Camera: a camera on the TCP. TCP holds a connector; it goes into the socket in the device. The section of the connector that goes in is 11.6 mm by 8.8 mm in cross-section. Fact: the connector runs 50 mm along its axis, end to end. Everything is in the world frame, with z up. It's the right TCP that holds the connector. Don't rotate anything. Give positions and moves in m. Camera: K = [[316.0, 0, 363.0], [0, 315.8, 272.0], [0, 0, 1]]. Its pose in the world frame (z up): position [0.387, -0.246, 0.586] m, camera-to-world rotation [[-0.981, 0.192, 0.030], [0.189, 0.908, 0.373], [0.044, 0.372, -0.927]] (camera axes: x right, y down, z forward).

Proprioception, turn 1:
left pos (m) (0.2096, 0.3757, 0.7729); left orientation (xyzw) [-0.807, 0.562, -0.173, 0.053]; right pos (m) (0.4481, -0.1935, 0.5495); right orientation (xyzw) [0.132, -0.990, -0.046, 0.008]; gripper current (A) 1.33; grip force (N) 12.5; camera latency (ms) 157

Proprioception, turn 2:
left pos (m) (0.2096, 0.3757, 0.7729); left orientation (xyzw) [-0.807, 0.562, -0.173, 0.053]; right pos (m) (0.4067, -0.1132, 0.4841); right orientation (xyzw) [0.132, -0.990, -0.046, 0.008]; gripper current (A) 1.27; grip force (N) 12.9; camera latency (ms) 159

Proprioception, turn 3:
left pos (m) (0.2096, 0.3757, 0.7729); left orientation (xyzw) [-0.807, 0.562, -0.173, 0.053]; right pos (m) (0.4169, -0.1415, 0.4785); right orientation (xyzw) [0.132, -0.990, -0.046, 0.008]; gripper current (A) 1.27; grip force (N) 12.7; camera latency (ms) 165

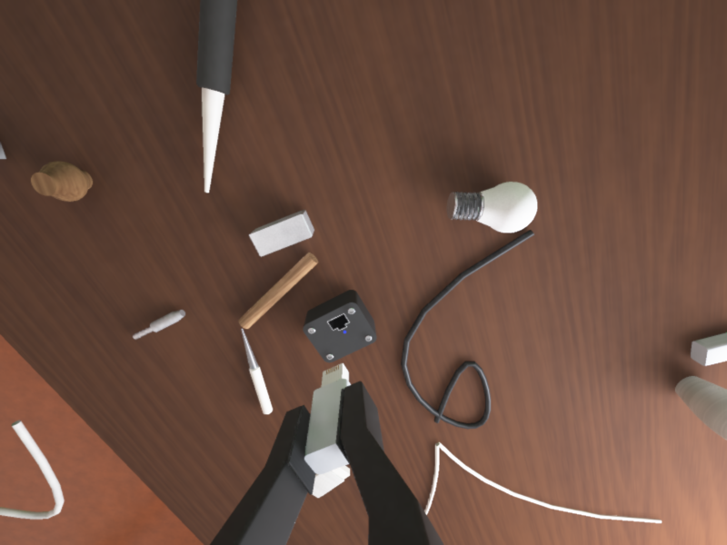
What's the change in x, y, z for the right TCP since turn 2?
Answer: (0.0102, -0.0283, -0.0056)
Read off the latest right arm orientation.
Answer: [0.132, -0.990, -0.046, 0.008]
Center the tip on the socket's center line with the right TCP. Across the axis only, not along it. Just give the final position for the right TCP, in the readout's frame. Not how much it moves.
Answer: (0.4168, -0.1423, 0.4785)
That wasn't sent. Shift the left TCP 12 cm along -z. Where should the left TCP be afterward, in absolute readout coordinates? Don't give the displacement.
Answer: (0.2096, 0.3757, 0.6529)
